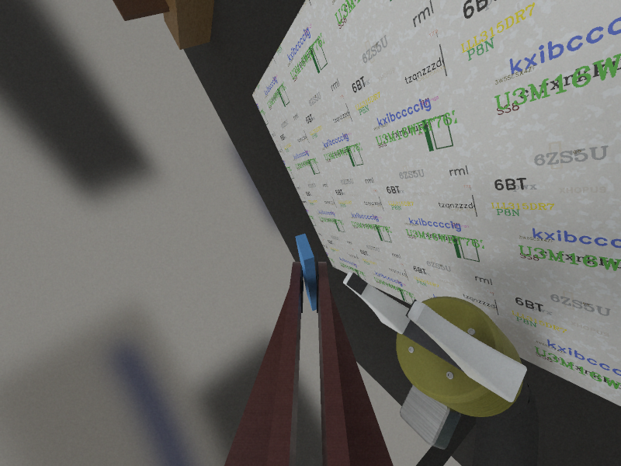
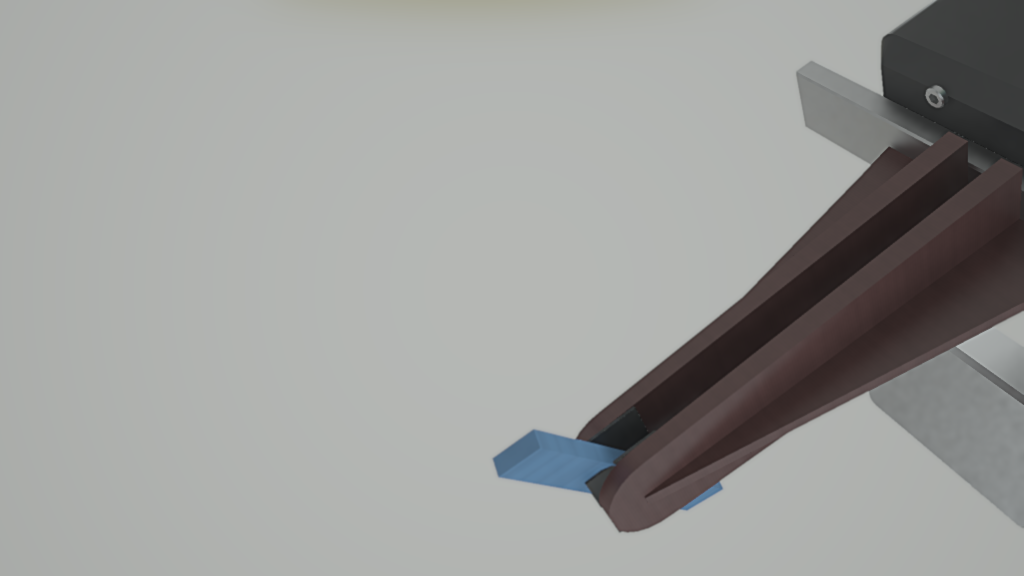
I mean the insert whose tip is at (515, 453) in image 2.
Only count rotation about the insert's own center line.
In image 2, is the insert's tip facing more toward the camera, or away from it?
Toward
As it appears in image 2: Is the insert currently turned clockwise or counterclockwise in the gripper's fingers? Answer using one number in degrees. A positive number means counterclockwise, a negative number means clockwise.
-18
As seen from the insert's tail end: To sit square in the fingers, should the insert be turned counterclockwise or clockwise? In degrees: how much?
Clockwise, 18 degrees
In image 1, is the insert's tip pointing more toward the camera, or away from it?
Away
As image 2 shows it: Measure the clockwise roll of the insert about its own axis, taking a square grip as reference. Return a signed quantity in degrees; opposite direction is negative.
18
